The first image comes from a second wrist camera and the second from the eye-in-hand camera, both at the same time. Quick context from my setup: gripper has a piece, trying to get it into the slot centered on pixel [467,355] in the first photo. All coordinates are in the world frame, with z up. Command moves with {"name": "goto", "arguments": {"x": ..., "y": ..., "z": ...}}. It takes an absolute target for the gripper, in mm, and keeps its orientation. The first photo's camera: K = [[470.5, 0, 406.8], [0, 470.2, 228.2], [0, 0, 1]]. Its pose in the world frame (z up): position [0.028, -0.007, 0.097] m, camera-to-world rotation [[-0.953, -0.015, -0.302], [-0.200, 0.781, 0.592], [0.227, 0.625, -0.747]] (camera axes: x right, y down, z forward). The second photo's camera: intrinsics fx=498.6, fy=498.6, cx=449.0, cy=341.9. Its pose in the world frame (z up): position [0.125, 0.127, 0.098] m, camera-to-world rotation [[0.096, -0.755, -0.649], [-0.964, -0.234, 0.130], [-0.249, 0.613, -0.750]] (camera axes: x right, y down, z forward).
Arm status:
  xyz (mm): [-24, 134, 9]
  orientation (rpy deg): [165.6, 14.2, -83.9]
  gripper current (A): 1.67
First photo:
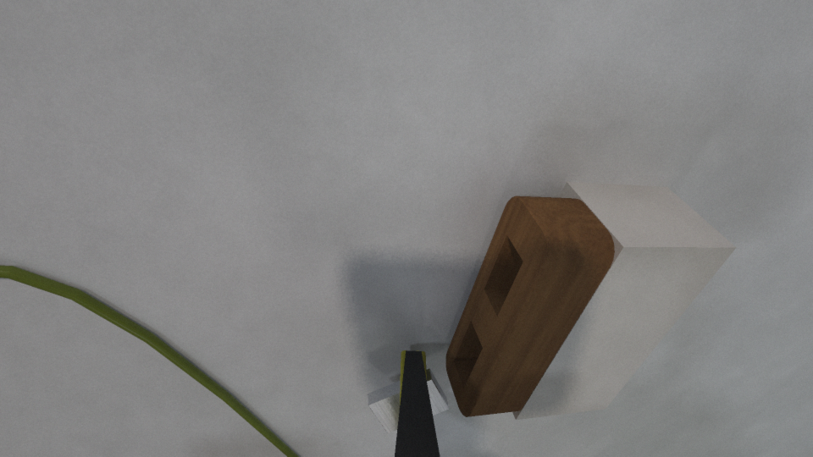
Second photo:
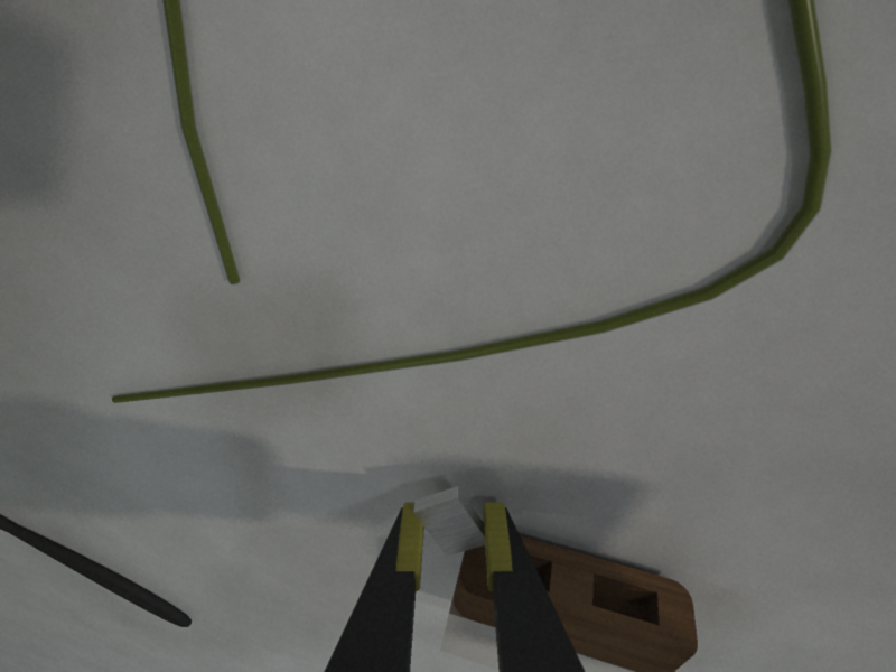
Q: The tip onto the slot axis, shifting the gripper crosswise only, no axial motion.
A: {"name": "goto", "arguments": {"x": -24, "y": 116, "z": 9}}
